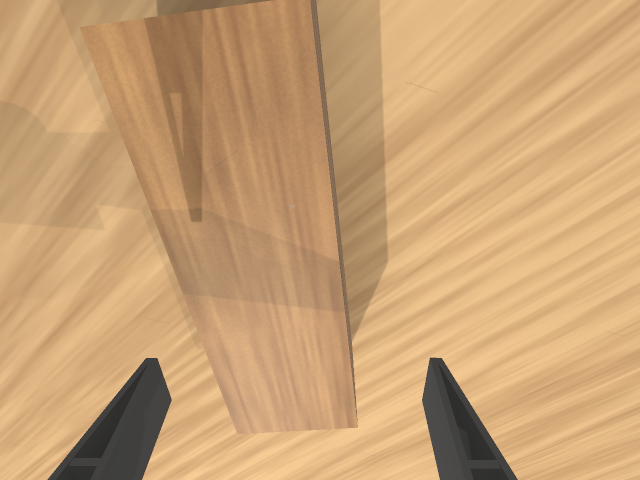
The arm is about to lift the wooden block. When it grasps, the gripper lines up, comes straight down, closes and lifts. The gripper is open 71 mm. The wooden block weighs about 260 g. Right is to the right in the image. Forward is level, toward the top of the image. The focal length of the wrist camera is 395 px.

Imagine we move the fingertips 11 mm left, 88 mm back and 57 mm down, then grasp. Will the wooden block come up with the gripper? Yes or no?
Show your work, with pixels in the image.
Open fingertips: (218, 400) and (356, 400)
Their height above the table: 25 mm
Way in: clear.
Between the pads: nothing. They close 2 mm to the side of it.
Answer: No
